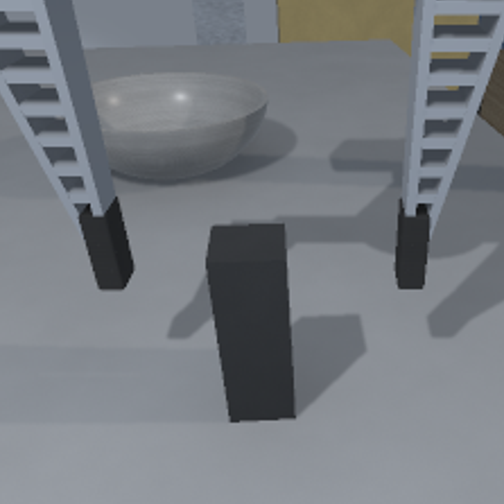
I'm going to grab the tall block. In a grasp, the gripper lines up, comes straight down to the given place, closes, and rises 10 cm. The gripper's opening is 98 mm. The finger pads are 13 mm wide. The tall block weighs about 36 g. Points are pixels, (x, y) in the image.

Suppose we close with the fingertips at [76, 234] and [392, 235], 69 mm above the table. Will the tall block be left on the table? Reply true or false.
true
